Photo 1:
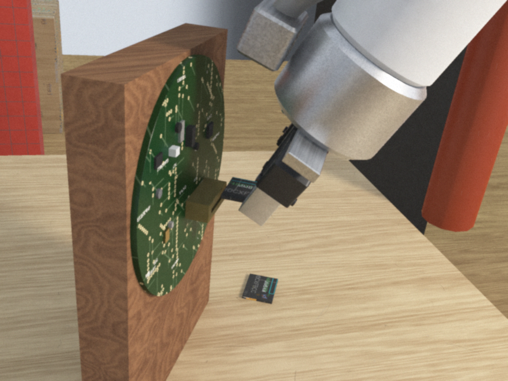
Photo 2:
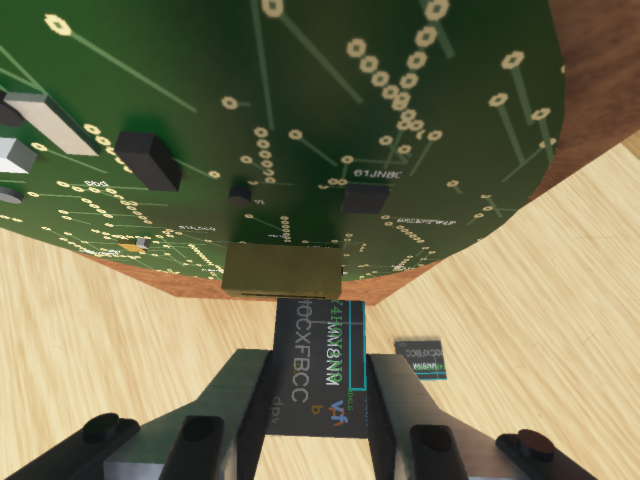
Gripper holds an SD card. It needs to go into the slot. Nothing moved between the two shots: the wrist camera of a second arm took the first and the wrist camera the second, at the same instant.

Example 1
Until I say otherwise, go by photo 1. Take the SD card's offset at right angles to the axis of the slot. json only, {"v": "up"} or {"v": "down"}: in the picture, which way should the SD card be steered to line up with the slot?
{"v": "down"}

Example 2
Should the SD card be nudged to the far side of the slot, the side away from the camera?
No
